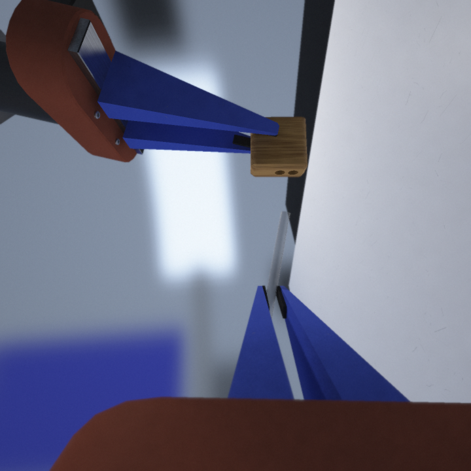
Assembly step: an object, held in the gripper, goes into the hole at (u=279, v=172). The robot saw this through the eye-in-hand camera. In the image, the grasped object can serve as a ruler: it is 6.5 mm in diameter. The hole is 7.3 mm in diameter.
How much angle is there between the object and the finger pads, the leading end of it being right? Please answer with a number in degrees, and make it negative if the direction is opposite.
+11
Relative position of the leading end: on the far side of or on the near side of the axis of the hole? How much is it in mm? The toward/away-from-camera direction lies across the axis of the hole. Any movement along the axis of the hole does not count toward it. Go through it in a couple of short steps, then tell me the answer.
Leading end at [285, 212], hole at [279, 172]
Gap along the axis ≈ 29.3 mm
Pushed straight in, it lands at [284, 174]
Its miss has a component of 1.9 px to the far side
Scale that way ≈ 0.57 px/mm
Offset = 1.9 / 0.57 = 3.3 mm
Answer: Far side, 3.3 mm
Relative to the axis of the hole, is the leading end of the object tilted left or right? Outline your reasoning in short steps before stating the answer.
Leading end at [285, 212]
50 mm back along its center line: [273, 282]
If it were straight, that would be at [287, 284]
The difference has a component of 14.1 px left
At about 1.51 px/mm, that's 14.1 / 1.51 = 9.3 mm
Its back end leans asin(9.3 / 50) = 11° that way, so its leading end points right
Answer: Right
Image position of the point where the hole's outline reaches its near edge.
[279, 170]
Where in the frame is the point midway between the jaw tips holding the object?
[270, 290]
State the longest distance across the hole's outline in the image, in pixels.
10 px
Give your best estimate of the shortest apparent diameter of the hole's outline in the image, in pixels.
4 px
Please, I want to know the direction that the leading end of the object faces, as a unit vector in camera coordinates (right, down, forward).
[0.21, -0.95, 0.23]
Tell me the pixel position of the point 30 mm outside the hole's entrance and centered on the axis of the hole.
[280, 212]
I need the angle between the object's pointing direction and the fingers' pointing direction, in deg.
66°
